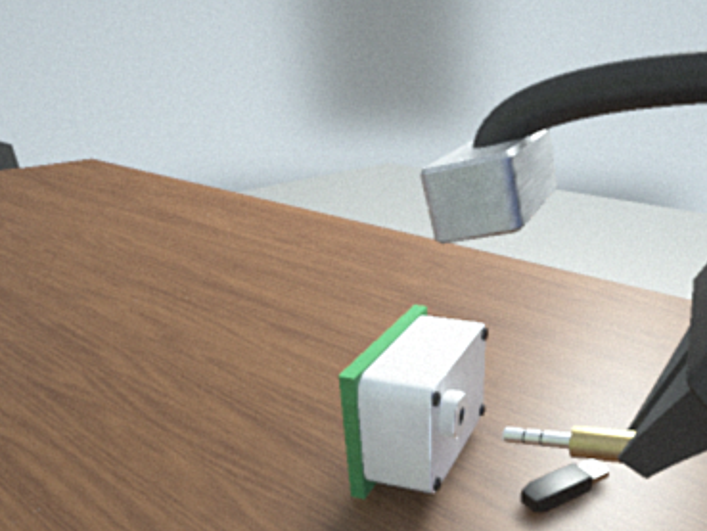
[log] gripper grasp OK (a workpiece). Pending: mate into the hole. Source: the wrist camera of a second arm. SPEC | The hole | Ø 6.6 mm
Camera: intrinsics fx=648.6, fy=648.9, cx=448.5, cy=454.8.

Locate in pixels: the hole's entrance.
(461, 416)
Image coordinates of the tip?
(504, 434)
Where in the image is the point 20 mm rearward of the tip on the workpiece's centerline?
(549, 439)
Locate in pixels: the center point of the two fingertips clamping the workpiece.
(633, 458)
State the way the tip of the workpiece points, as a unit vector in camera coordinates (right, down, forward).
[-0.91, -0.11, 0.40]
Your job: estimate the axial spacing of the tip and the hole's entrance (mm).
21.2
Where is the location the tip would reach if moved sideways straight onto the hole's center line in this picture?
(507, 424)
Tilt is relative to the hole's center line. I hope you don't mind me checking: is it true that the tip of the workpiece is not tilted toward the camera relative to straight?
Yes
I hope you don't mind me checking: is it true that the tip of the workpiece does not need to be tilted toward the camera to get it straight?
No
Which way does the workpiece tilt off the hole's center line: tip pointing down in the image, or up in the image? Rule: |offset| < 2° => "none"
down
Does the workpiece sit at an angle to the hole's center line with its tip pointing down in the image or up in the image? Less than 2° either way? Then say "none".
down
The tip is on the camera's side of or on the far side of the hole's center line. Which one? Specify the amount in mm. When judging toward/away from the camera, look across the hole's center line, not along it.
Unclear from this view: somewhere between 8.0 mm to the camera's side and 6.0 mm to the far side. I'd look again from closer, or from another side.
